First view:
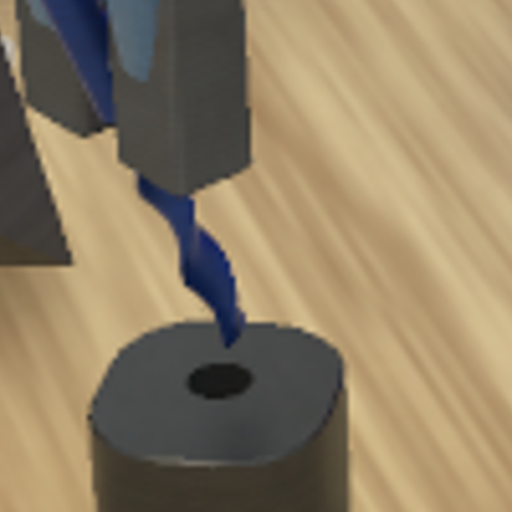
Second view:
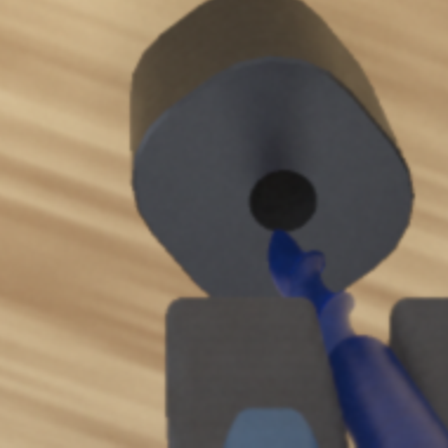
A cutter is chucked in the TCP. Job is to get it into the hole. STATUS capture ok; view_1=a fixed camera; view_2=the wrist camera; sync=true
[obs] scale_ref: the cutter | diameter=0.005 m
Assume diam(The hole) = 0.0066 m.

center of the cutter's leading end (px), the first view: (233, 328)
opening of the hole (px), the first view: (220, 380)
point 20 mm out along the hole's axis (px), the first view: (209, 205)
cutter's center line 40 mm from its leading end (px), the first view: (89, 37)
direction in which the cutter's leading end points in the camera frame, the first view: [0.25, 0.72, 0.64]
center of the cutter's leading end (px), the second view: (290, 254)
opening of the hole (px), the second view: (283, 201)
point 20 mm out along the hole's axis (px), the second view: (318, 346)
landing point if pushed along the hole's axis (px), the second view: (282, 220)
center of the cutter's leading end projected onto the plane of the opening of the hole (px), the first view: (236, 373)
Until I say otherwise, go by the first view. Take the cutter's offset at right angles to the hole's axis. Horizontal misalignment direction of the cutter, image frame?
right
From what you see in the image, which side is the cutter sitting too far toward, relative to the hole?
The right
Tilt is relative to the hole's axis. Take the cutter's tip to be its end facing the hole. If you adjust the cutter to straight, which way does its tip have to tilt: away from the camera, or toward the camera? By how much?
Toward the camera, 12 degrees
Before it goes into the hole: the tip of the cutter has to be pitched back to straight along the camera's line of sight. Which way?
Toward the lens
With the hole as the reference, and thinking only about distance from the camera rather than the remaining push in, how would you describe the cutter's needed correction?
Closer to the camera
